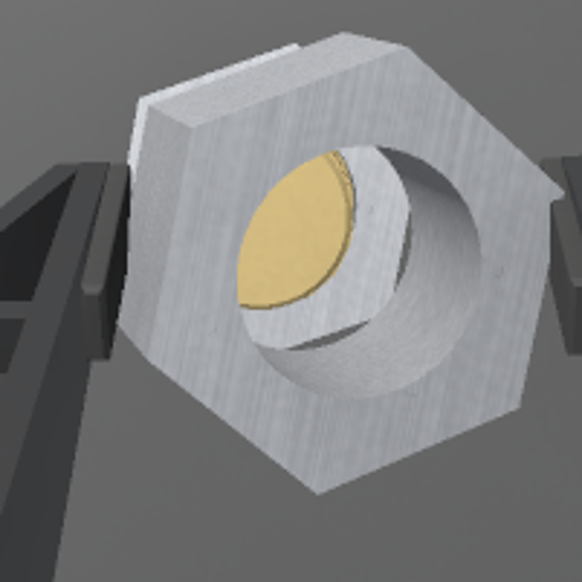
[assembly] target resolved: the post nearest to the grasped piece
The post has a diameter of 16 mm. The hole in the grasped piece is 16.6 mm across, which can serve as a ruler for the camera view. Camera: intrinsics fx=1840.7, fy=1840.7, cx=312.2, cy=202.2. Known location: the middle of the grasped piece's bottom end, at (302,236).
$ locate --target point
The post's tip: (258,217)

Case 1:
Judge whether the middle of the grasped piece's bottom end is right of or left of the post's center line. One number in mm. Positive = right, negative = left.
4.0

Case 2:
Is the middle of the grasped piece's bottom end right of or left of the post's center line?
Right

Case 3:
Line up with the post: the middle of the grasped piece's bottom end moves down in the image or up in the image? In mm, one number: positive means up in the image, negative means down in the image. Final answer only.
0.0

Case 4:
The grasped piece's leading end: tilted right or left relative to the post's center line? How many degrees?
Left, 17°

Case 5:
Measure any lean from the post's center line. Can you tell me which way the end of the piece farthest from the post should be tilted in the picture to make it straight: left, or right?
Left

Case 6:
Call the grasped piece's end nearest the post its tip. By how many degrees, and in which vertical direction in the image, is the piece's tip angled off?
5° up

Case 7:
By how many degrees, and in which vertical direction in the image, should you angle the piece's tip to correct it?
5° down

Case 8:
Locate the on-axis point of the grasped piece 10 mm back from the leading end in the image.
(344,263)

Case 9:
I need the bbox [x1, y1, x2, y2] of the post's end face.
[170, 129, 346, 305]

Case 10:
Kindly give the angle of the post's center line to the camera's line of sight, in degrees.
5°

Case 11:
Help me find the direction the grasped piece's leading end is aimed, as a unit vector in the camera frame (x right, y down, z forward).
[-0.29, -0.16, 0.95]

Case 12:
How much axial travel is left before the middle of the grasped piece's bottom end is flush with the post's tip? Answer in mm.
Hard to tell when looking along the axis: probably 7 to 23 mm. A side view would help.

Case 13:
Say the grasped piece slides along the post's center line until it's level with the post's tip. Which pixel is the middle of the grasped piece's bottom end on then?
(306,216)

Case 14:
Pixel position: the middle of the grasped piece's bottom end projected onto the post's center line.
(246,237)

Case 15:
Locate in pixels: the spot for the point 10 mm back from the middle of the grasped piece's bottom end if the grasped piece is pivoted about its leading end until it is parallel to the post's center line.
(299,249)
